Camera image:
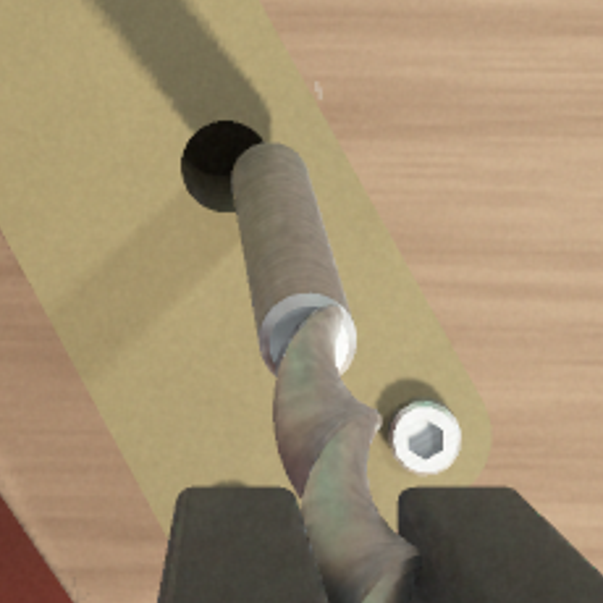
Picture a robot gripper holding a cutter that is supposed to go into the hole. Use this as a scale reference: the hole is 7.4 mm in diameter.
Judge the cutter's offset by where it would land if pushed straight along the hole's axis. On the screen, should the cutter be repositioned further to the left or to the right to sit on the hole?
It should be repositioned further to the left.

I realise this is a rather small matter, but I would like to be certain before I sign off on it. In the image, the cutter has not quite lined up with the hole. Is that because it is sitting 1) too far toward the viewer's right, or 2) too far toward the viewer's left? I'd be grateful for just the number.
1

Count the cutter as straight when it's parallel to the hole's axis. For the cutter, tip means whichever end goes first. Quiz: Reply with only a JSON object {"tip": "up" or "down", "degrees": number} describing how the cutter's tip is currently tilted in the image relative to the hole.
{"tip": "up", "degrees": 9}

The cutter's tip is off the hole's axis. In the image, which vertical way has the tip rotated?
Up

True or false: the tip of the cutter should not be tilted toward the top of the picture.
True
